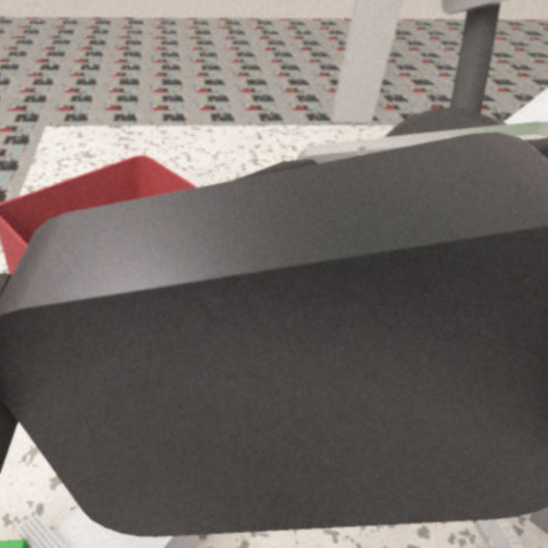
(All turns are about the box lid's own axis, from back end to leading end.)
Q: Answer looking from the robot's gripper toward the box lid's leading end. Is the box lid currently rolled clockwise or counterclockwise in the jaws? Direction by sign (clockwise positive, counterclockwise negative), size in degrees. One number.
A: -15.6
